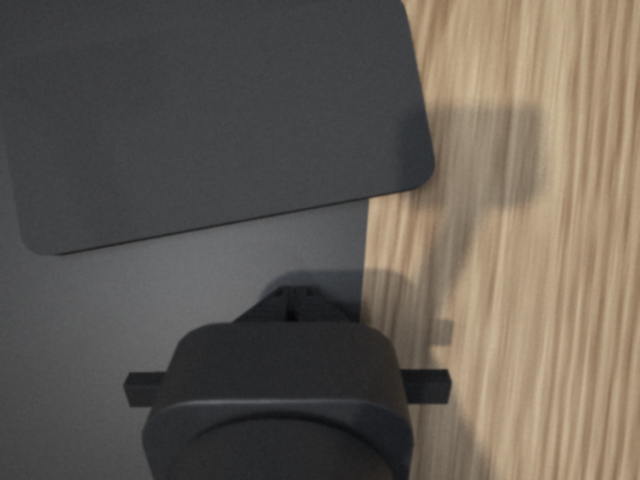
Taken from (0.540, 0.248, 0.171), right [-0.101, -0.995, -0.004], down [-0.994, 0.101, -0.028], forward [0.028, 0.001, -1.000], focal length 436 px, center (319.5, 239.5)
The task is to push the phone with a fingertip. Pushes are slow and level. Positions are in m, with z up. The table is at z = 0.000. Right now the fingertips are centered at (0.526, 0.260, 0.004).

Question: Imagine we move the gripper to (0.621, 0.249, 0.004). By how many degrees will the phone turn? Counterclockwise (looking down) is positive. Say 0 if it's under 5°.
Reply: 39

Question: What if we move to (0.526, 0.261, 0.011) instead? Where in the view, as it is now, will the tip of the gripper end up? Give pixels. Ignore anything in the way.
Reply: (291, 294)

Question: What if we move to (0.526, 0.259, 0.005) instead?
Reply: (298, 292)
